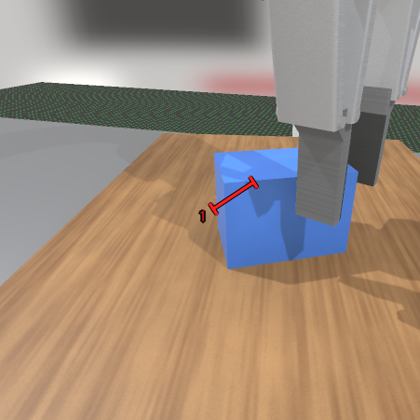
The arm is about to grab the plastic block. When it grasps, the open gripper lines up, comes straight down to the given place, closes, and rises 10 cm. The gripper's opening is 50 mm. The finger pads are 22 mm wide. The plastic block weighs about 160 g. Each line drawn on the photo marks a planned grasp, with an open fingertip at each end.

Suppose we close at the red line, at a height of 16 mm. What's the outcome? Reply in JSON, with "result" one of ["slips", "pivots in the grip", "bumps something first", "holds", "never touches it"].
{"result": "bumps something first"}
